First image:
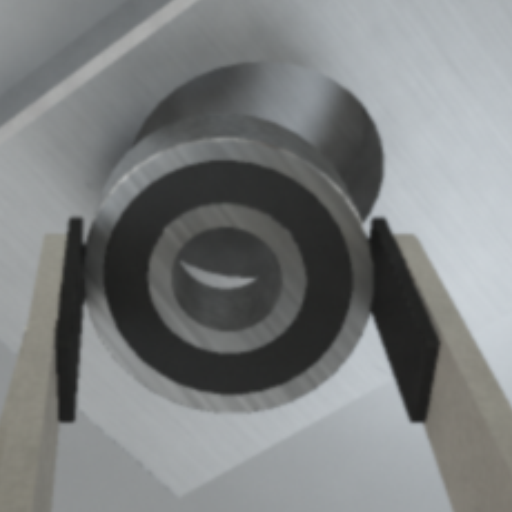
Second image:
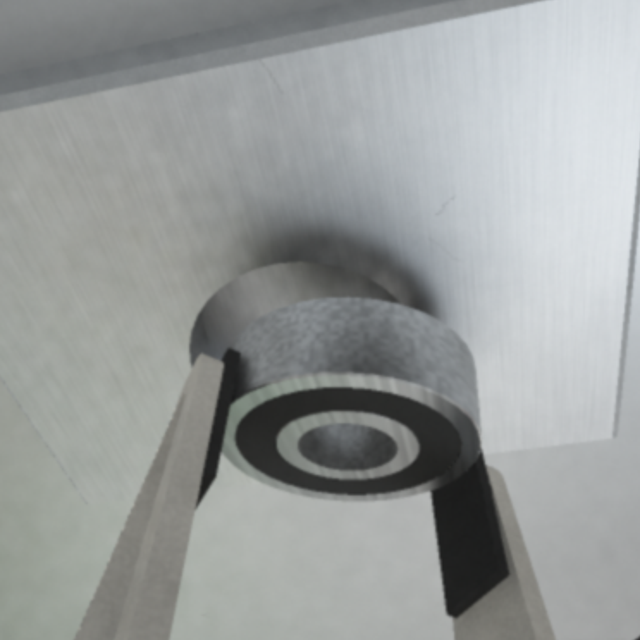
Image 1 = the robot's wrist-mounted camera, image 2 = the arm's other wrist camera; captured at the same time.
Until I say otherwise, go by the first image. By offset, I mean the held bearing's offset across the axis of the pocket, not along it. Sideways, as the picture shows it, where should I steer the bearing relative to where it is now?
Further right

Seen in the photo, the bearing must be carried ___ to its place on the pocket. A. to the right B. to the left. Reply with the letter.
A

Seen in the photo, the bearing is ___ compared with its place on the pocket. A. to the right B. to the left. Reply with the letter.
B

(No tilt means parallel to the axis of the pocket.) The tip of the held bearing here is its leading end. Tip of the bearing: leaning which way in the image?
Right

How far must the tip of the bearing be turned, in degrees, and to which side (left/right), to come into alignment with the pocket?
1.9 degrees, left

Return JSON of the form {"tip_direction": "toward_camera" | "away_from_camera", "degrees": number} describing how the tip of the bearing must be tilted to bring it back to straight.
{"tip_direction": "toward_camera", "degrees": 15.4}

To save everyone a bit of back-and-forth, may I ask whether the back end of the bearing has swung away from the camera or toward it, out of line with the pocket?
Toward

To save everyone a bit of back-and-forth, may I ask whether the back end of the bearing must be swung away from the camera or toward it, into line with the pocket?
Away

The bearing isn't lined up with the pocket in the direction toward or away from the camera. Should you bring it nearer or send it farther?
Nearer

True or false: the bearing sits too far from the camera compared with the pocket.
True
